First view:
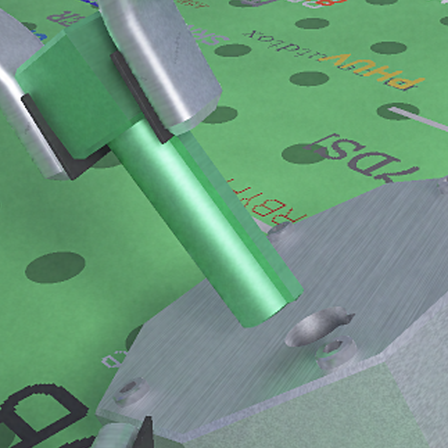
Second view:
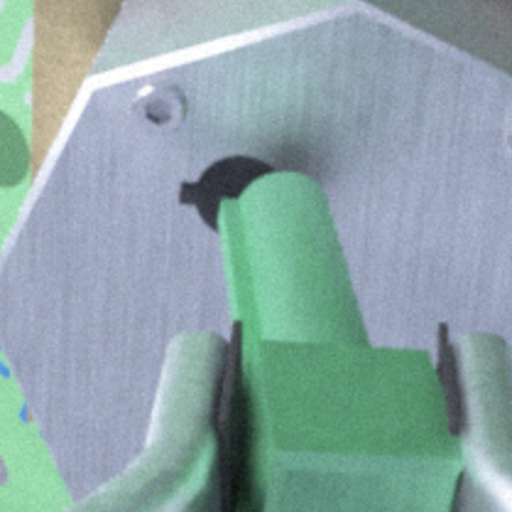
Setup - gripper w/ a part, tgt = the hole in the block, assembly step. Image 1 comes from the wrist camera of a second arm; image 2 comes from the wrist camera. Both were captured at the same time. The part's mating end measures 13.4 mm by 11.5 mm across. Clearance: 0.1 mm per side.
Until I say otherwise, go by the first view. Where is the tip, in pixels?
[271, 308]
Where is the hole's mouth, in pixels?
[315, 326]
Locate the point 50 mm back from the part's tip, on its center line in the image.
[92, 63]
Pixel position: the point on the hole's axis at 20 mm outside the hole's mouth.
[262, 227]
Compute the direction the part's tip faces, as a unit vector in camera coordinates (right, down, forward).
[0.55, 0.81, 0.20]
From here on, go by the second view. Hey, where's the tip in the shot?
[282, 213]
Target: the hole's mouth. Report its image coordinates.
[240, 197]
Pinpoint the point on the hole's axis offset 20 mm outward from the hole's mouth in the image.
[227, 282]
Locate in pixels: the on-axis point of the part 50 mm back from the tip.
[346, 496]
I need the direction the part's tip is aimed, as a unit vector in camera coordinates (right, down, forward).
[-0.16, -0.35, 0.92]
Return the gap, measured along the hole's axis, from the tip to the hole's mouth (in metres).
0.0060 m
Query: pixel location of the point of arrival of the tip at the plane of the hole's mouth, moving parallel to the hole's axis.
[284, 189]
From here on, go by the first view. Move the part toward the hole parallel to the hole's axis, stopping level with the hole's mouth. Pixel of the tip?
[287, 336]
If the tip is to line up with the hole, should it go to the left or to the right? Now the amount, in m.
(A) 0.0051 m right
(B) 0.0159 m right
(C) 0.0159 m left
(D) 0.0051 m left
A
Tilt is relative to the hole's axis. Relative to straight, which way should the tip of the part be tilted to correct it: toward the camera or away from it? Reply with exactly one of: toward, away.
away
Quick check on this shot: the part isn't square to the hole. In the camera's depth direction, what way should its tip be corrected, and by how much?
Away from the camera, 5.9°
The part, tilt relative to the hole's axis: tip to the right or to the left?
right
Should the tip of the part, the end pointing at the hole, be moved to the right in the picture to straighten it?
No
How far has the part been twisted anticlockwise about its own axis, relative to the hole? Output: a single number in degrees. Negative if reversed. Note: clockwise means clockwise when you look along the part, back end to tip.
-4.9
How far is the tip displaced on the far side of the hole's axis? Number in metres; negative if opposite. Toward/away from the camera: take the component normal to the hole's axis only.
0.0022
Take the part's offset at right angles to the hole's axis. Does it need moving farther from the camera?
No.
